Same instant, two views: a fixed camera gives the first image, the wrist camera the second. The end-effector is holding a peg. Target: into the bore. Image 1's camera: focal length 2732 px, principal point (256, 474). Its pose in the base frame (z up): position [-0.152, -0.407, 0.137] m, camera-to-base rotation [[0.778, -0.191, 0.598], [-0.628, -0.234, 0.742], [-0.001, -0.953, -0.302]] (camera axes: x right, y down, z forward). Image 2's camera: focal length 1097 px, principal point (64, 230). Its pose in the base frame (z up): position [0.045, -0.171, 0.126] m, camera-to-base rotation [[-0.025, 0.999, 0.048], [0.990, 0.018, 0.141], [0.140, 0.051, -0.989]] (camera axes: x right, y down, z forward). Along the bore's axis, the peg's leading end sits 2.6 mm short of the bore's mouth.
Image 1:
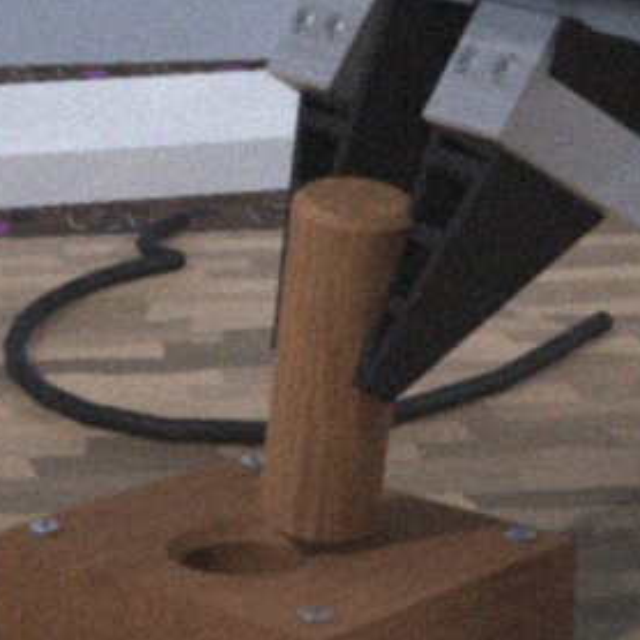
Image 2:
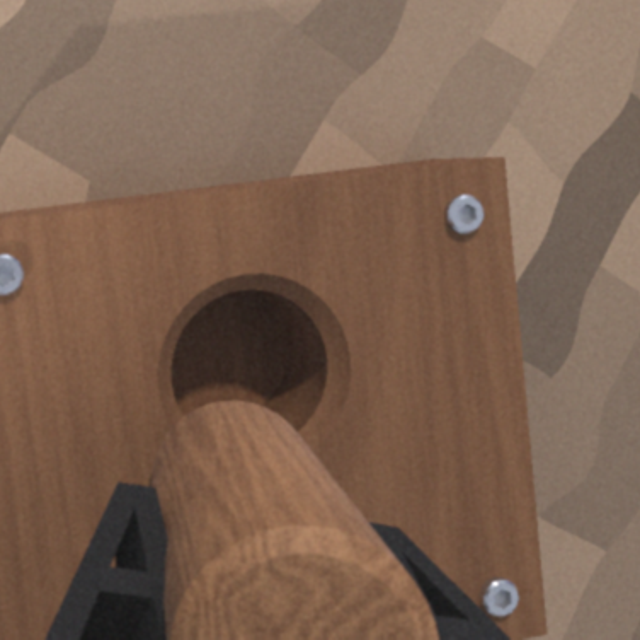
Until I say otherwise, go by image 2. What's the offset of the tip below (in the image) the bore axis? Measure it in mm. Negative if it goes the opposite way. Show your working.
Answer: Tip at (231, 477), bore at (255, 373)
Gap along the axis ≈ 2.6 mm
Pushed straight in, it lands at (224, 471)
Its miss has a component of 96.7 px down in the image
Scale that way ≈ 9.46 px/mm
Offset = 96.7 / 9.46 = 10.2 mm
=> 10.2
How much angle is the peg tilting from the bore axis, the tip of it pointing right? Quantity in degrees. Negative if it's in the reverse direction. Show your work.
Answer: Tip at (231, 477)
30 mm back along its center line: (269, 573)
If it were straight, that would be at (347, 586)
The difference has a component of 75.0 px left
At about 12.73 px/mm, that's 75.0 / 12.73 = 5.9 mm
Its rear end leans asin(5.9 / 30) = 11° that way, so its tip points right
=> 11
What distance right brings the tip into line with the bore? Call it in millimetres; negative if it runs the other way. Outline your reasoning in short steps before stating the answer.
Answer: Tip at (231, 477), bore at (255, 373)
Gap along the axis ≈ 2.6 mm
Pushed straight in, it lands at (224, 471)
Its miss has a component of 30.2 px left
Scale that way ≈ 9.23 px/mm
Offset = 30.2 / 9.23 = 3.3 mm
=> 3.3
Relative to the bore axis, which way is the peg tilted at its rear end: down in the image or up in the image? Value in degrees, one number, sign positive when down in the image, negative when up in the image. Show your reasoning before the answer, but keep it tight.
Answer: Tip at (231, 477)
30 mm back along its center line: (269, 573)
If it were straight, that would be at (347, 586)
The difference has a component of 14.9 px up in the image
At about 13.06 px/mm, that's 14.9 / 13.06 = 1.1 mm
Its rear end leans asin(1.1 / 30) = 2° that way, so its tip points down in the image
=> -2
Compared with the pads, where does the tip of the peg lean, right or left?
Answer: right
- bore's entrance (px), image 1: (243, 549)
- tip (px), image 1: (317, 521)
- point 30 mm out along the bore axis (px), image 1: (243, 333)
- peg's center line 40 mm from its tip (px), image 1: (350, 250)
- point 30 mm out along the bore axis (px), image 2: (376, 443)
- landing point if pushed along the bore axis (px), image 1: (316, 539)
